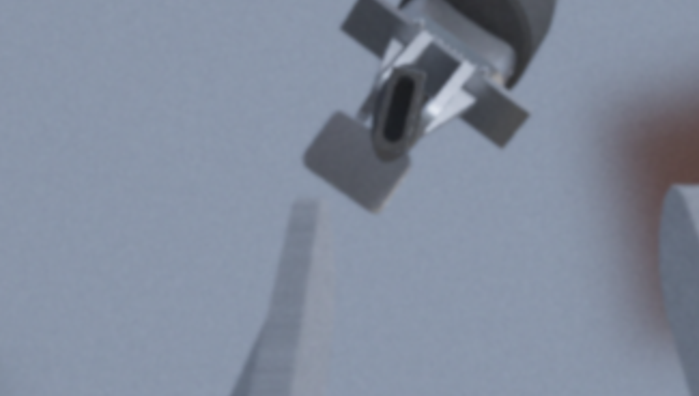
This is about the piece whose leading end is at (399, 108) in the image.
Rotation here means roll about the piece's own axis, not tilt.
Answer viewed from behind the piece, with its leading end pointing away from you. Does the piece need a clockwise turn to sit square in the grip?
No
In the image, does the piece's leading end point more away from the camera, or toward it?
Toward
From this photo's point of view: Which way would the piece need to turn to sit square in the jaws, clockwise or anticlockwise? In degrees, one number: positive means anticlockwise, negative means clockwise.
-22
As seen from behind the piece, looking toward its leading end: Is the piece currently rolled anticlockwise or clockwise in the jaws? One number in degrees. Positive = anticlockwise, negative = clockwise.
-22
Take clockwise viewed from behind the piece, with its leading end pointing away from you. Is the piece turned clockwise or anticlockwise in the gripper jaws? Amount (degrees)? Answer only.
22 degrees clockwise
